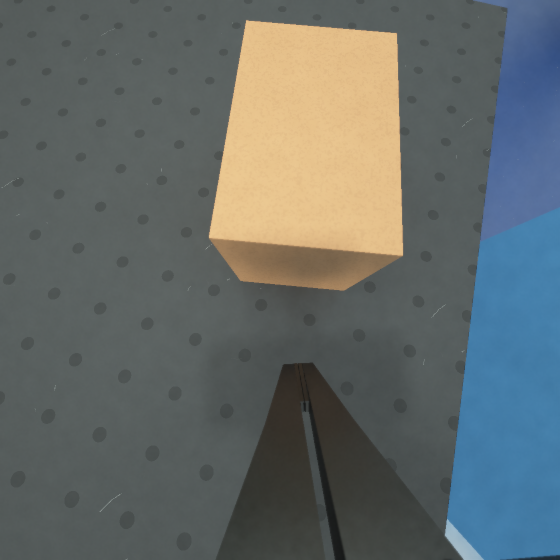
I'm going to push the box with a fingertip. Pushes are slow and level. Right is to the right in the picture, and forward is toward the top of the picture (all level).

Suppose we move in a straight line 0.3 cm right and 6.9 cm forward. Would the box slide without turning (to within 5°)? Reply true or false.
true

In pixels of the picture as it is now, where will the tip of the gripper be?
(301, 243)

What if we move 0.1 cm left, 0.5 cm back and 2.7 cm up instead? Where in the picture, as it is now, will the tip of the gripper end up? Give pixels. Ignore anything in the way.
(301, 389)

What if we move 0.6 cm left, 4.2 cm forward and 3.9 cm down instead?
(283, 298)

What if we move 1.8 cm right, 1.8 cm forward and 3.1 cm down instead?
(318, 331)

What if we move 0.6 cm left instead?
(285, 367)

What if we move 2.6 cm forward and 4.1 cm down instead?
(292, 319)

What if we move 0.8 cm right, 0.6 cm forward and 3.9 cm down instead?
(304, 349)

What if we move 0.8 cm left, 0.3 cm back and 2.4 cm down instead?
(282, 366)
